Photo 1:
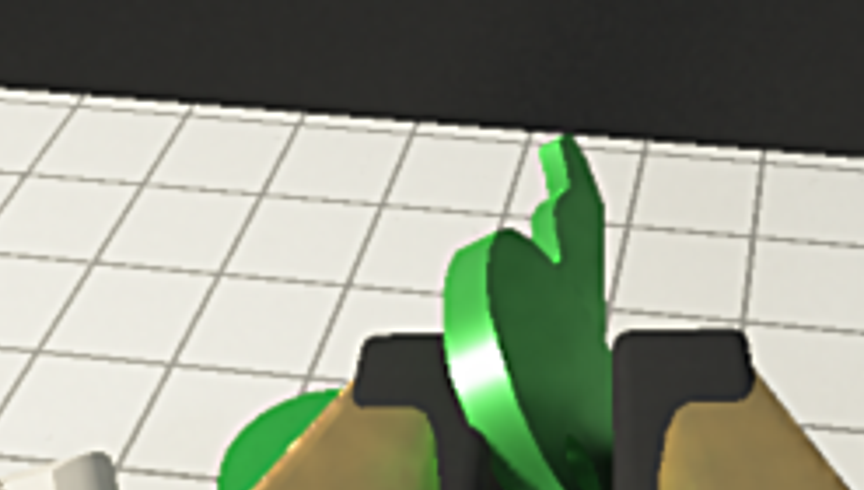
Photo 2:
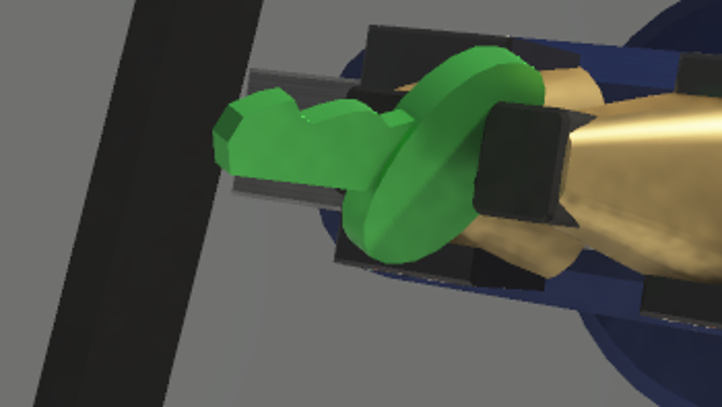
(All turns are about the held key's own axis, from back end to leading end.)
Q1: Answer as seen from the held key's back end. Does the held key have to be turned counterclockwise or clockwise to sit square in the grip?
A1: Clockwise
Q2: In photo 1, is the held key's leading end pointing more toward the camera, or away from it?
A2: Away
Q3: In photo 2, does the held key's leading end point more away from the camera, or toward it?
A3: Toward
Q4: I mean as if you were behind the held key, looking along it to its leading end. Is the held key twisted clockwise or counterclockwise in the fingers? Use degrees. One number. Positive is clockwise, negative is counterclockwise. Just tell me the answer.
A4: -27.5
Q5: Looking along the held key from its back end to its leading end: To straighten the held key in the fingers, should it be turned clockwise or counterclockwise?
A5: Clockwise
